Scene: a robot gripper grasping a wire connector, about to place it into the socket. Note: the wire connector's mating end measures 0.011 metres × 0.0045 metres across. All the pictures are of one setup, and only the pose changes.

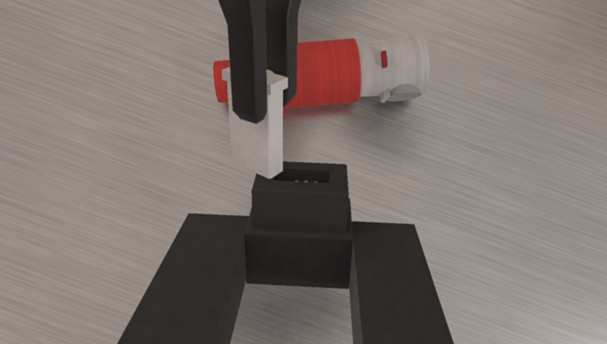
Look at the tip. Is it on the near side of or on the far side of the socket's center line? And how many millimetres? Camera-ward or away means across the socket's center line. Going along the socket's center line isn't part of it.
3.0 mm to the far side
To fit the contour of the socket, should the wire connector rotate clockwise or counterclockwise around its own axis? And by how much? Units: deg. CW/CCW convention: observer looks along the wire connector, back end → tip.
34.1 degrees counterclockwise
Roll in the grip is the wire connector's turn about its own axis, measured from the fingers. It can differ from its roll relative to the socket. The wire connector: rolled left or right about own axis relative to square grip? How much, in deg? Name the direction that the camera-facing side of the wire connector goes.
5.8 degrees left
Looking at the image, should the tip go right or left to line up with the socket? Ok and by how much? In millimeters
9.5 mm right
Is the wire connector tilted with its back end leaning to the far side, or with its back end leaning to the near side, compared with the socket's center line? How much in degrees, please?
2.9 degrees to the near side
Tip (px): (257, 167)
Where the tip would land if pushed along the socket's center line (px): (257, 168)
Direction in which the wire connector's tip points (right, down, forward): [-0.02, 0.85, 0.52]
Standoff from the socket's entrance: 0.4 mm

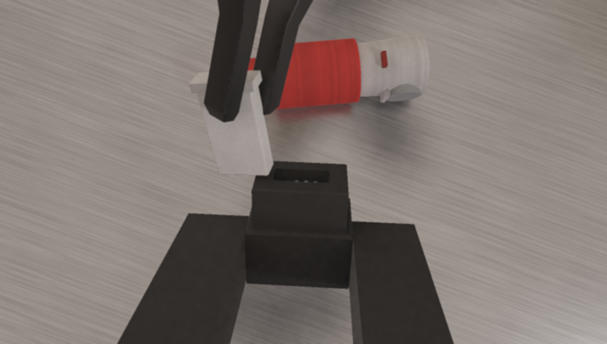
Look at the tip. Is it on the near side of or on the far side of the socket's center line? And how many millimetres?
0.8 mm to the far side
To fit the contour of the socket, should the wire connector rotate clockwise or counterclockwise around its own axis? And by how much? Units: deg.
9.9 degrees counterclockwise
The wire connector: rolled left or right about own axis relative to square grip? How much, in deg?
23.8 degrees right
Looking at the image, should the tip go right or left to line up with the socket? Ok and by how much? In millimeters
11.6 mm right
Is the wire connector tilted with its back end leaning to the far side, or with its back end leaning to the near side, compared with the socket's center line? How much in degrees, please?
5.7 degrees to the near side
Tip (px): (246, 169)
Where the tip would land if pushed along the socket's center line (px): (246, 173)
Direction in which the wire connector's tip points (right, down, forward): [0.13, 0.82, 0.56]
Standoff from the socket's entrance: 1.1 mm

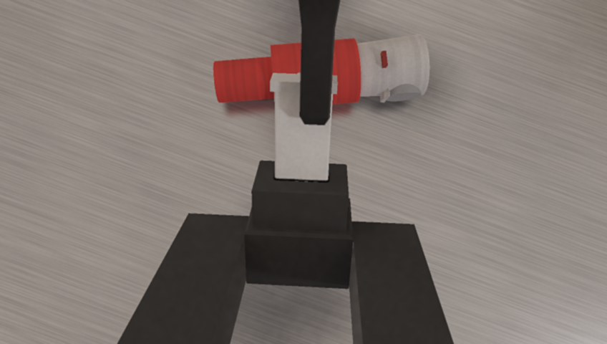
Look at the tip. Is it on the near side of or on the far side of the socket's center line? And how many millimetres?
0.0 mm
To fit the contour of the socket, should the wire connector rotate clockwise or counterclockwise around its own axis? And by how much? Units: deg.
0.0 degrees
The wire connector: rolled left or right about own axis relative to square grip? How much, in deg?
0.0 degrees
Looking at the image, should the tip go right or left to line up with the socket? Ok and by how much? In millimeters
0.0 mm
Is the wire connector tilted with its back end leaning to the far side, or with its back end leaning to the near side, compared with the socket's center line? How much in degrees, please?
0.0 degrees
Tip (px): (301, 174)
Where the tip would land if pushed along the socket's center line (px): (301, 175)
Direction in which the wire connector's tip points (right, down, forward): [-0.02, 0.88, 0.47]
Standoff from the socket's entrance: 0.2 mm
